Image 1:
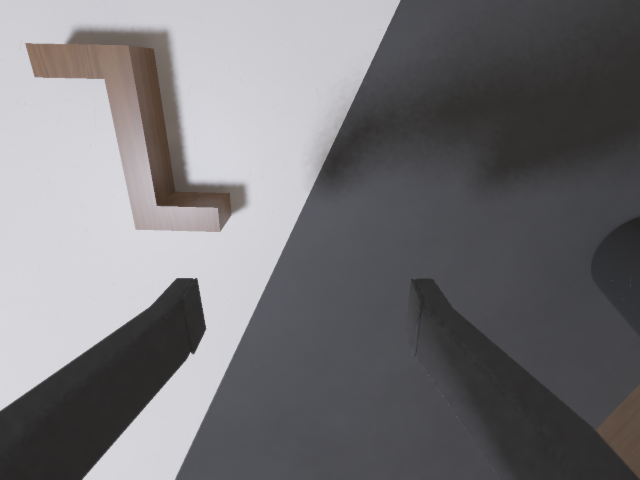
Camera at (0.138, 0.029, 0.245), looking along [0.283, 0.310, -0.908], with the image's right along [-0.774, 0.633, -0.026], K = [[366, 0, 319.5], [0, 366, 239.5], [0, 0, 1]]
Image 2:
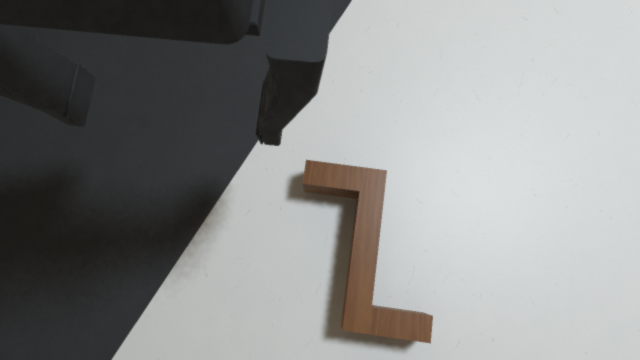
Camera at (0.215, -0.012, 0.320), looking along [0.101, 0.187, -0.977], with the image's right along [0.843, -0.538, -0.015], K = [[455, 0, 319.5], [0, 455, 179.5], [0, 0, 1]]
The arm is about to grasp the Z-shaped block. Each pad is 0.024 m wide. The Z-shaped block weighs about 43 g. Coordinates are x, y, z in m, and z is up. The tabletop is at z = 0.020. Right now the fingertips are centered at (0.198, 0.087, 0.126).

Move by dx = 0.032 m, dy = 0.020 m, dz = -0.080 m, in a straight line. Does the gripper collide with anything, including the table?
No.

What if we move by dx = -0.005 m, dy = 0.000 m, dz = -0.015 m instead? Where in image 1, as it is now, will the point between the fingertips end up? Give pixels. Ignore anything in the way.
(315, 278)

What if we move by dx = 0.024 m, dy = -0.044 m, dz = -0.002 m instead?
(179, 258)

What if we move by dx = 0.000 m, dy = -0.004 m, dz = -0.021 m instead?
(301, 270)

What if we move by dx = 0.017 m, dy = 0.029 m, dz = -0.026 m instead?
(320, 331)

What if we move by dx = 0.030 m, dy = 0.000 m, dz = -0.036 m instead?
(263, 294)

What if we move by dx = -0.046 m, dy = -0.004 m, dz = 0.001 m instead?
(398, 229)

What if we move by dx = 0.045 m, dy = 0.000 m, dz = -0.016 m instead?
(232, 335)

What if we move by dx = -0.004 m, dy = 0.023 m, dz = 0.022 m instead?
(350, 377)
